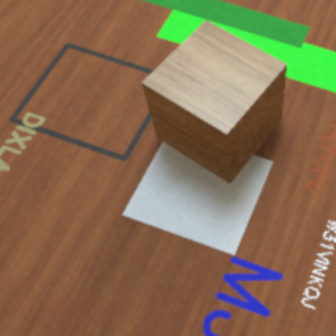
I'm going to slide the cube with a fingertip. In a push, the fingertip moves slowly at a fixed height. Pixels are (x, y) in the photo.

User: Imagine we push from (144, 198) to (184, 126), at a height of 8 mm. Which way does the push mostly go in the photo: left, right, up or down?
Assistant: up

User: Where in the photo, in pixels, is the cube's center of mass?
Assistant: (218, 102)

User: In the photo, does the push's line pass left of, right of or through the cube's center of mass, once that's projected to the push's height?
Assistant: Left of it

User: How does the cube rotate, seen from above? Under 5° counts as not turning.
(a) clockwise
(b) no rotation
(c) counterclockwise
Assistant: a
